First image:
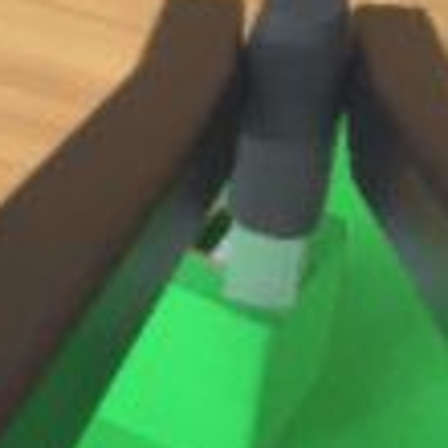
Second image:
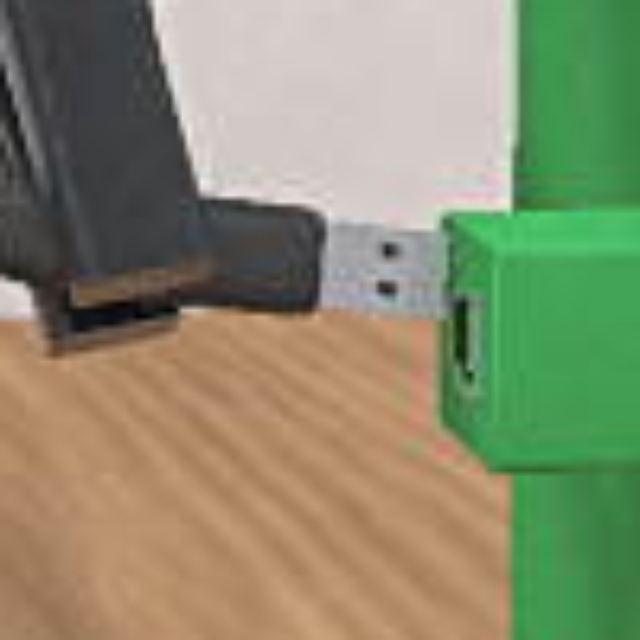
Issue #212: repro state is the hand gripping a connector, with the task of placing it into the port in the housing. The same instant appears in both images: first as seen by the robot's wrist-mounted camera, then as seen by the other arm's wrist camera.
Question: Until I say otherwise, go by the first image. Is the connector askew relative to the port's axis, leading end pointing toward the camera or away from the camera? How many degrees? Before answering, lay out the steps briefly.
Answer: If it were straight, the connector would be seen about 48° from end-on
It's seen about 41° from end-on
Its rear end leans 48 - 41 = 7° toward the camera, so its leading end points away from the camera
So: Away, 7°
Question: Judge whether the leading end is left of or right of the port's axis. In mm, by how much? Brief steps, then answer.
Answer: Leading end at (266, 280), port at (232, 238)
Gap along the axis ≈ 0.8 mm
Pushed straight in, it lands at (265, 285)
Its miss has a component of 40.3 px right
Scale that way ≈ 8.99 px/mm
Offset = 40.3 / 8.99 = 4.5 mm
So: Right, 4.5 mm
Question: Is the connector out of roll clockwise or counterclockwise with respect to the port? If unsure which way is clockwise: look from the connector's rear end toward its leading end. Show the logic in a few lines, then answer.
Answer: Across its leading end, its midline runs from (234, 271) to (298, 289)
Matched to the port, that would run from (237, 267) to (296, 293)
So it's rolled about 10° counterclockwise
So: Counterclockwise
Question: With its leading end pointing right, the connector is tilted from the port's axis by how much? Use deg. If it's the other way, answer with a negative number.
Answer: +1
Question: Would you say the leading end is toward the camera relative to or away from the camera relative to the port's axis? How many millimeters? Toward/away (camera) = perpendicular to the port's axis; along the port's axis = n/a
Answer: Toward, 6.8 mm
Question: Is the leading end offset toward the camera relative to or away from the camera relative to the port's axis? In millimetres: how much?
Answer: Toward, 6.8 mm
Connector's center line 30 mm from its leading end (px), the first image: (294, 78)
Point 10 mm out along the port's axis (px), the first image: (242, 169)
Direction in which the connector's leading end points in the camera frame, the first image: [-0.13, 0.79, 0.60]
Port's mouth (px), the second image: (464, 340)
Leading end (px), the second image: (440, 277)
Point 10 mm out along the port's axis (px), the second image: (357, 342)
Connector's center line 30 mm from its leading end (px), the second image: (112, 242)
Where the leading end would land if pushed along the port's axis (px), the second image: (448, 276)
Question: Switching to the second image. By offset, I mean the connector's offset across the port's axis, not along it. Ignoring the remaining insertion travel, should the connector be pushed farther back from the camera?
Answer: No.
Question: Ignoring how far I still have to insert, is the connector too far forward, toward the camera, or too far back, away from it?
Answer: It's too far back.
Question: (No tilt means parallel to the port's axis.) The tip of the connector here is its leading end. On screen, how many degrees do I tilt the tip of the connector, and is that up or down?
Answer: 7°, up
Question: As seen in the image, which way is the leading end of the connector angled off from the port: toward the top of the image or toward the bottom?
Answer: bottom
